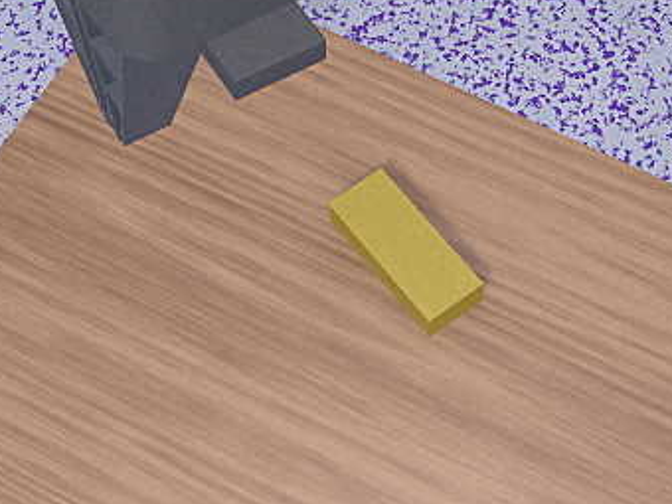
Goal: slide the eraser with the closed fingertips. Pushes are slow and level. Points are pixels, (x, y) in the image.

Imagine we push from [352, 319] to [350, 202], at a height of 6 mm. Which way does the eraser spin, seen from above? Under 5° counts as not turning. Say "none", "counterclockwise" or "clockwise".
clockwise
